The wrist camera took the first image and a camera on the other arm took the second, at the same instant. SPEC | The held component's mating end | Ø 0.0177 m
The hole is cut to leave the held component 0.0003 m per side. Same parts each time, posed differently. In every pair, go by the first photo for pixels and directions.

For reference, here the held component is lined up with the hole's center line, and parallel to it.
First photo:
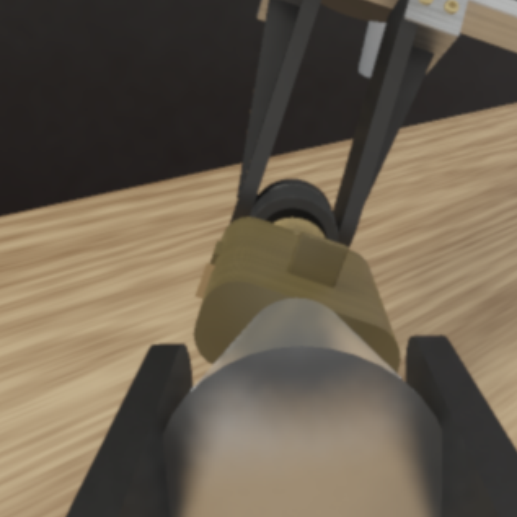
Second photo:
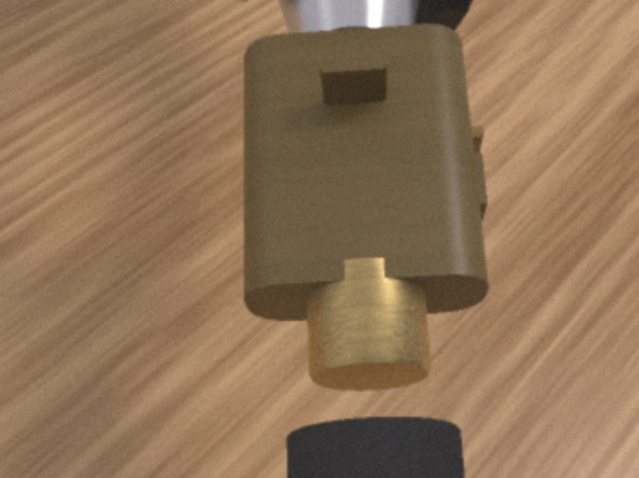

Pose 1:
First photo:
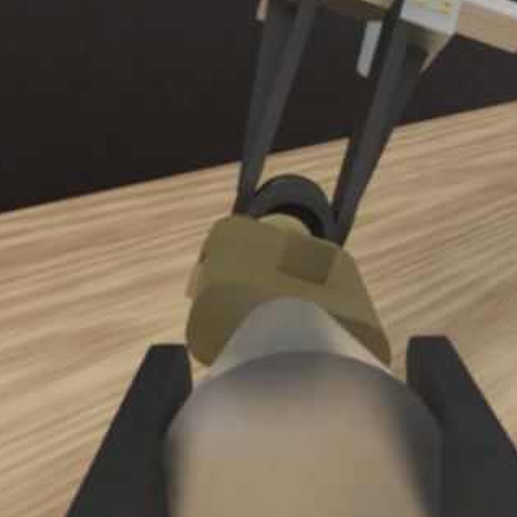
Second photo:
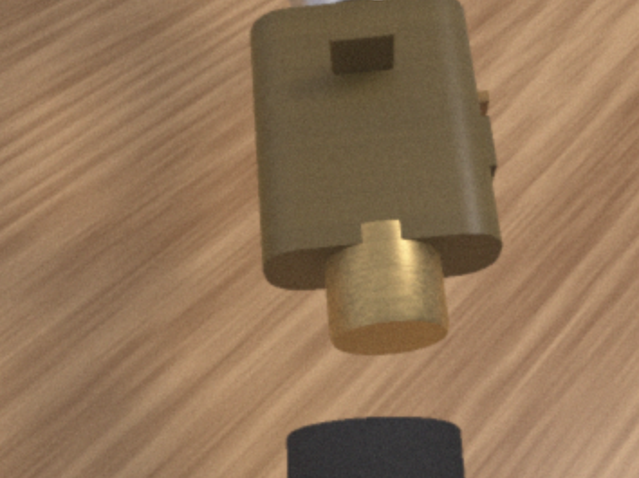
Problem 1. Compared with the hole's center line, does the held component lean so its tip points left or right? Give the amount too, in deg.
2° left
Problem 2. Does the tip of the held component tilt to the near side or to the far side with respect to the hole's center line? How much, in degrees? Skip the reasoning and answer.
1° to the near side
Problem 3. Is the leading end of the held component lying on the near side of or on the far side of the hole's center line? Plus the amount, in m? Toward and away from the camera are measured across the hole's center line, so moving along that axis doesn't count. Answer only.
0.0008 m to the near side
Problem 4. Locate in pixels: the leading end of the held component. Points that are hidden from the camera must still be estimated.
(278, 247)
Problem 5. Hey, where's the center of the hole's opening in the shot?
(290, 235)
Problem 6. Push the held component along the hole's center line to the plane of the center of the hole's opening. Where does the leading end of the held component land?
(278, 232)
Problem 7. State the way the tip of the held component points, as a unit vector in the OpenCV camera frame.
[0.01, -0.23, 0.97]
